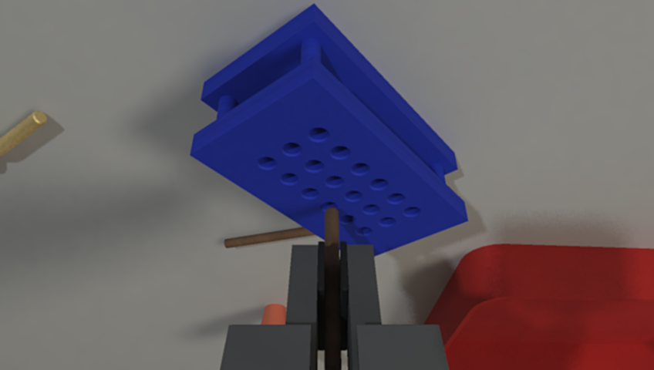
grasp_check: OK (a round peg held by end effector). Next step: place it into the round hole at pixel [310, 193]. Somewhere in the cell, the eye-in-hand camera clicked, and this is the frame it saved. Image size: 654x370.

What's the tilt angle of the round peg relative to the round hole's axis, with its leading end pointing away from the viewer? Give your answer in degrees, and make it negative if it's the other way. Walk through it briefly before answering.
Leading end at (331, 208)
30 mm back along its center line: (332, 298)
If it were straight, that would be at (333, 304)
The difference has a component of 5.2 px toward the viewer
At about 1.64 px/mm, that's 5.2 / 1.64 = 3.2 mm
Its rear end leans asin(3.2 / 30) = 6° that way, so its leading end points away from the viewer
So: +6
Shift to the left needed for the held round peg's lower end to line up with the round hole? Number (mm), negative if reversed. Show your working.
Leading end at (331, 208), round hole at (310, 193)
Gap along the axis ≈ 1.9 mm
Pushed straight in, it lands at (331, 203)
Its miss has a component of 21.6 px to the right
Scale that way ≈ 3.43 px/mm
Offset = 21.6 / 3.43 = 6.3 mm
So: +6.3
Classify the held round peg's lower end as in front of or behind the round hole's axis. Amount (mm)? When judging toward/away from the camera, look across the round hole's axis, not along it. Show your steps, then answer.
Leading end at (331, 208), round hole at (310, 193)
Gap along the axis ≈ 1.9 mm
Pushed straight in, it lands at (331, 203)
Its miss has a component of 9.4 px away from the viewer
Scale that way ≈ 1.98 px/mm
Offset = 9.4 / 1.98 = 4.7 mm
So: Behind, 4.7 mm
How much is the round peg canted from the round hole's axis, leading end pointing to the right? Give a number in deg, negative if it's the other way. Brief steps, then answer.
Leading end at (331, 208)
30 mm back along its center line: (332, 298)
If it were straight, that would be at (333, 304)
The difference has a component of 1.0 px to the left
At about 3.9 px/mm, that's 1.0 / 3.9 = 0.3 mm
Its rear end leans asin(0.3 / 30) = 1° that way, so its leading end points to the right
So: +1
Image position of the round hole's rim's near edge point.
(309, 189)
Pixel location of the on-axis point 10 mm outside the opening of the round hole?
(309, 223)
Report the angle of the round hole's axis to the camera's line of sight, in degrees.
54 degrees
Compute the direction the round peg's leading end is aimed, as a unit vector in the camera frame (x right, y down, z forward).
[0.00, -0.73, 0.68]
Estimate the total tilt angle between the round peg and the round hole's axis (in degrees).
6 degrees
